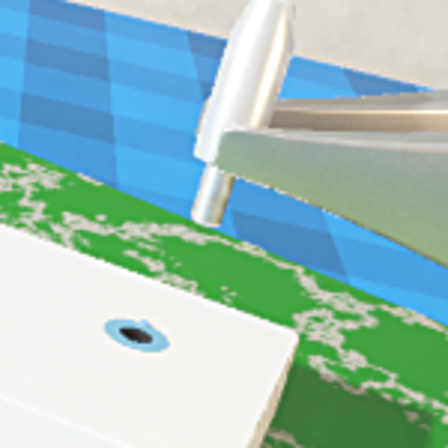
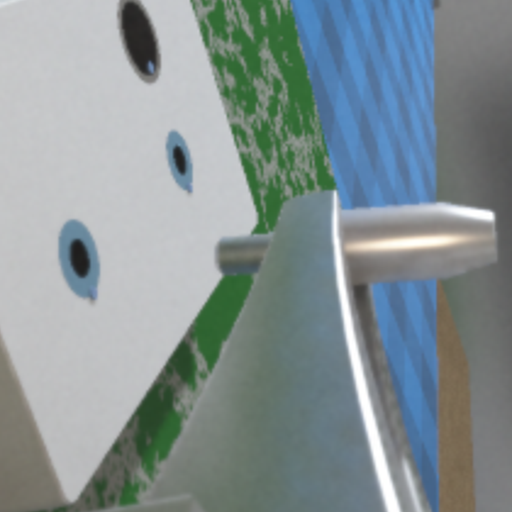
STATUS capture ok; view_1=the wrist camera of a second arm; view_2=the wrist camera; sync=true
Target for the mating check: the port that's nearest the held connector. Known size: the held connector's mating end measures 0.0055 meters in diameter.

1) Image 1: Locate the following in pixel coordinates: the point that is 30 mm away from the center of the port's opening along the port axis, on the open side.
(183, 178)

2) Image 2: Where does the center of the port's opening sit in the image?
(79, 258)

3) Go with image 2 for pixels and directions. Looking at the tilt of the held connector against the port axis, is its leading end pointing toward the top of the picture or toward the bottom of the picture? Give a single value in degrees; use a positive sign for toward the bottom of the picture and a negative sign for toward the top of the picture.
-8

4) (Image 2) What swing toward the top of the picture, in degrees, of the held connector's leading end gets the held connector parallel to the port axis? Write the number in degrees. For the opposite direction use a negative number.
-8

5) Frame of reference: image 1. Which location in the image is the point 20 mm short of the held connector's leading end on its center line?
(240, 111)

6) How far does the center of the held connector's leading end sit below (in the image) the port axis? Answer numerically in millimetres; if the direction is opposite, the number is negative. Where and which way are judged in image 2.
+4.0

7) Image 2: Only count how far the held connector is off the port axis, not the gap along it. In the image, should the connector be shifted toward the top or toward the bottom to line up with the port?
Toward the top

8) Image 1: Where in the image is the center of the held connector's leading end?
(204, 223)

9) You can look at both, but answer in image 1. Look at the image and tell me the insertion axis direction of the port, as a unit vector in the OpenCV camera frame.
[-0.22, 0.91, 0.34]

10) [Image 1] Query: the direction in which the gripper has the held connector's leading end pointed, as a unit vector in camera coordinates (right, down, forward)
[-0.26, 0.94, 0.20]

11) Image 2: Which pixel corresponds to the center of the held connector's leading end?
(218, 256)

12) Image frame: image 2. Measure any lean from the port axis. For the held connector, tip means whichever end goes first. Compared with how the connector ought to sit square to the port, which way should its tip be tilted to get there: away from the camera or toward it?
Away from the camera

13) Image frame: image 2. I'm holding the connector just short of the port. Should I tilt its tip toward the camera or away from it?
Away from the camera.

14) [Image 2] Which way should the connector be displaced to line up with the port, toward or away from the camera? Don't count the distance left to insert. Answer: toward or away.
away

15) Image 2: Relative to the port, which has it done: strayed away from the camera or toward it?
toward

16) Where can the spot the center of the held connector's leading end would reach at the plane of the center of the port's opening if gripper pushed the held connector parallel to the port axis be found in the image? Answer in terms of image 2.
(70, 288)

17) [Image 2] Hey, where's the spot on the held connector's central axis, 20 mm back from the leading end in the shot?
(357, 246)

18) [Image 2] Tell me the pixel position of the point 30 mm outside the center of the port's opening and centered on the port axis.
(269, 217)

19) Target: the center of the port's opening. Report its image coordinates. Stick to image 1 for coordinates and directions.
(136, 335)

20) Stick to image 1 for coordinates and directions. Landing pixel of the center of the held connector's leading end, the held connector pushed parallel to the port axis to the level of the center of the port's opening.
(168, 341)
